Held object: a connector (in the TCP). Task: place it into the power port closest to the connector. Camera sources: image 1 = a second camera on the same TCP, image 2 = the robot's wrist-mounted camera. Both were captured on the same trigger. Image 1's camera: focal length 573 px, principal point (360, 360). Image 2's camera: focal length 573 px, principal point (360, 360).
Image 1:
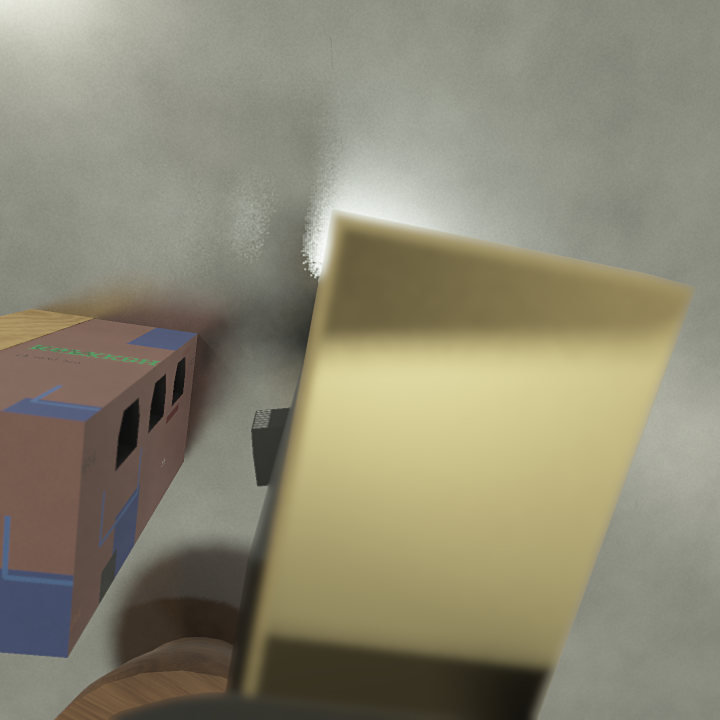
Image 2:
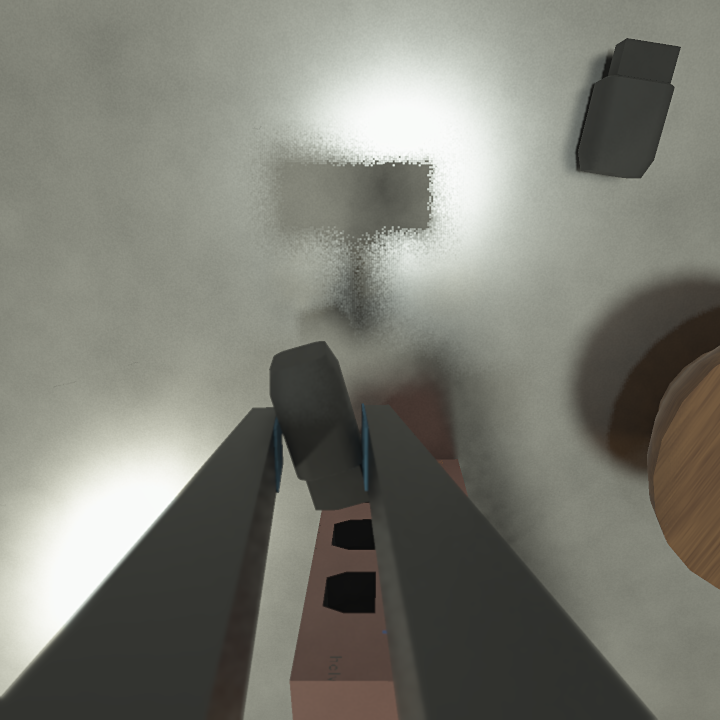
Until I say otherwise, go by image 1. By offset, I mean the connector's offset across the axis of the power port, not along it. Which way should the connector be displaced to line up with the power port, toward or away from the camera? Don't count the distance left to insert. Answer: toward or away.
away

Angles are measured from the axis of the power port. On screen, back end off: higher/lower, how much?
Higher, 12°

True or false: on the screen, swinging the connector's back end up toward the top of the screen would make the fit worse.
True

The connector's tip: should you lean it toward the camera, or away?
toward

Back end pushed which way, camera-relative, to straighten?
Away from the camera.

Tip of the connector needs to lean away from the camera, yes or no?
No
